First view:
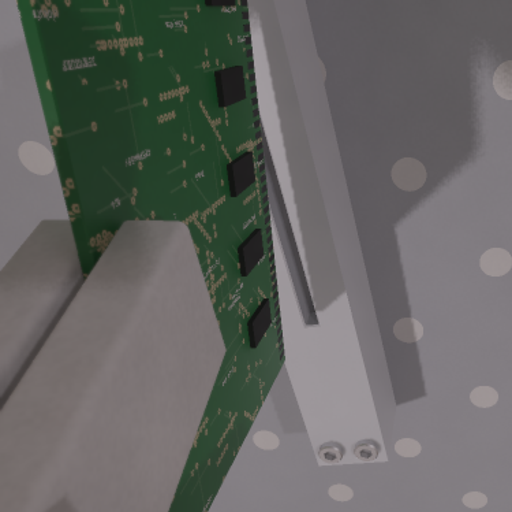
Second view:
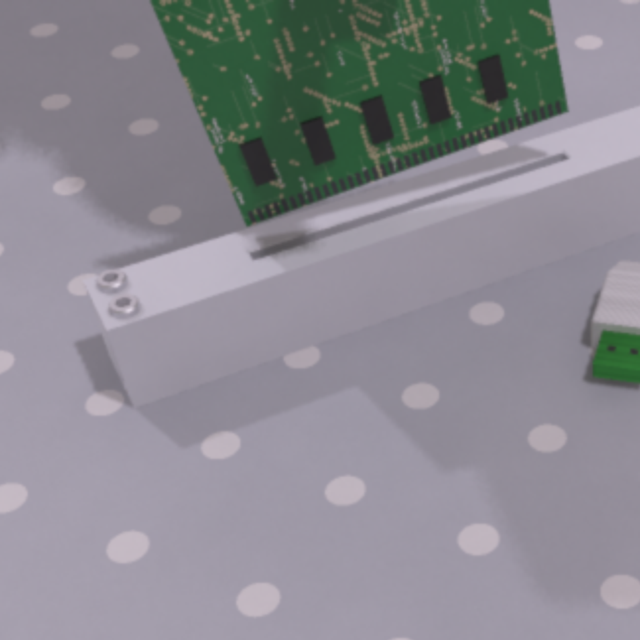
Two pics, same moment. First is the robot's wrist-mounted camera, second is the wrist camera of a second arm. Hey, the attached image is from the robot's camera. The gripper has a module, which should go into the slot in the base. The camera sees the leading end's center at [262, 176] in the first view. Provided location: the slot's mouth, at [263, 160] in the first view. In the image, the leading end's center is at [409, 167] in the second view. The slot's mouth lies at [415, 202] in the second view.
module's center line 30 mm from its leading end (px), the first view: [207, 222]
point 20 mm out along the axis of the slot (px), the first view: [234, 199]
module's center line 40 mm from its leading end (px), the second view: [364, 12]
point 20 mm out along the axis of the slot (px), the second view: [406, 129]
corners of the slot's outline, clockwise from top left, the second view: [249, 251], [562, 151], [568, 158], [254, 259]
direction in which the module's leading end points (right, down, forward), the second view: [0.15, 0.64, 0.75]
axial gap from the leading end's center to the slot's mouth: 8.7 mm
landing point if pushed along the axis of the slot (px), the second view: [413, 198]
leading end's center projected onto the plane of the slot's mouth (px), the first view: [273, 160]
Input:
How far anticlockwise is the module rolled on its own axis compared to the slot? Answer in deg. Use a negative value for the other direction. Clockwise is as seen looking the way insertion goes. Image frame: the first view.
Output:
-8
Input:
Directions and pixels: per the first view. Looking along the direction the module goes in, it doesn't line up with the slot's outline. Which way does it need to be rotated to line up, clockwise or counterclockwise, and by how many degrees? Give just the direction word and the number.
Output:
counterclockwise 8
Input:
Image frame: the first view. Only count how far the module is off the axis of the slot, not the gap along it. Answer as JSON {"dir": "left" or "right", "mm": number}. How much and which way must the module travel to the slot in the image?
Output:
{"dir": "left", "mm": 2.0}
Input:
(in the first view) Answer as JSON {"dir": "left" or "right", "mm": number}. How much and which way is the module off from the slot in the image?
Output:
{"dir": "right", "mm": 2.0}
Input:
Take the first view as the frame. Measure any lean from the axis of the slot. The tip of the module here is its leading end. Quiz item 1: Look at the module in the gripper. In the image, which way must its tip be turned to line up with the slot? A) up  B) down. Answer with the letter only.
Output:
A
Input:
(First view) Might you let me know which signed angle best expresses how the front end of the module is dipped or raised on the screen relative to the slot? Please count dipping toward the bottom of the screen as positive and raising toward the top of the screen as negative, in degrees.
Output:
+8°
